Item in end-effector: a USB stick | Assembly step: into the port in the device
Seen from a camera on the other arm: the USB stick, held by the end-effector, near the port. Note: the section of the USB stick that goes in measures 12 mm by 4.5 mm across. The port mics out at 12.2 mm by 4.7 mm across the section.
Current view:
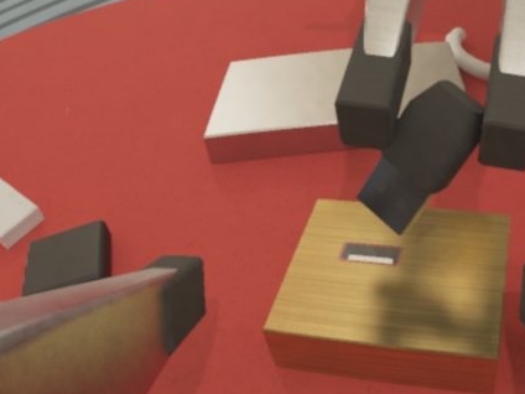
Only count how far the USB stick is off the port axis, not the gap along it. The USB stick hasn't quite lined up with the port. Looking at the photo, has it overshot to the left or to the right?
It has overshot to the right.

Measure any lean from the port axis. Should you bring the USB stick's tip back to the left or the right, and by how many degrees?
The right, 34°

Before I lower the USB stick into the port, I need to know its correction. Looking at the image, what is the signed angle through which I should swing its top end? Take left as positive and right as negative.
34°

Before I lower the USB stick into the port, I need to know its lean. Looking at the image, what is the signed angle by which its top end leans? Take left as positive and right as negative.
-34°

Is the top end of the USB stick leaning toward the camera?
No

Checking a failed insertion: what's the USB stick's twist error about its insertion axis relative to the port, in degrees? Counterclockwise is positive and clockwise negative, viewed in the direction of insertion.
-22°

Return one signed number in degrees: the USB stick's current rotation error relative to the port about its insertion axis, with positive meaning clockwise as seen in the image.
22

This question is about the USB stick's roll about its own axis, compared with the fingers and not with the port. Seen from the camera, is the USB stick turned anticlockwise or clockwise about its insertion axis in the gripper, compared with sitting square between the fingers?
Clockwise

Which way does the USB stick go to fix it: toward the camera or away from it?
Away from the camera, 1.0 mm.
